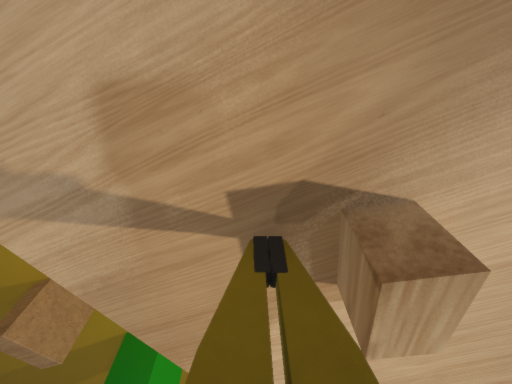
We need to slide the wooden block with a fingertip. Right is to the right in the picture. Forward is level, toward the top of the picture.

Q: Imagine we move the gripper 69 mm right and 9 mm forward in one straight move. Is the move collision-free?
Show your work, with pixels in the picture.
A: Path of the gripper's tip: (267, 243) to (410, 226)
Height above the table: 7 mm to 7 mm
After 19 mm, a finger hits the wooden block at (380, 295).
Answer: No

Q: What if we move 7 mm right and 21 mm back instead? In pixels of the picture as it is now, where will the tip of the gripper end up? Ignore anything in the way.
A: (278, 270)

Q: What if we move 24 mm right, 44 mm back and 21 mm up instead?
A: (313, 332)
